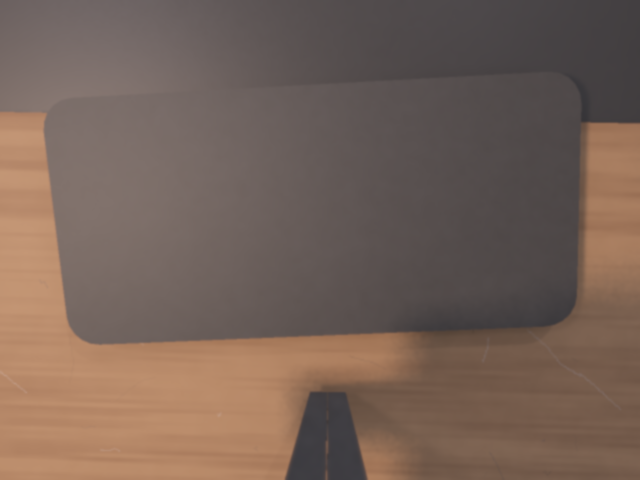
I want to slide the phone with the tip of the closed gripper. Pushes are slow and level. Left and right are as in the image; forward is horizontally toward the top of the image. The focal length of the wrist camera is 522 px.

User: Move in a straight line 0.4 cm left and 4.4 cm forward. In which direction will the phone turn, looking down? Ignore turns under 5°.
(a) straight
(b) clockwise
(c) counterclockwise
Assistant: a
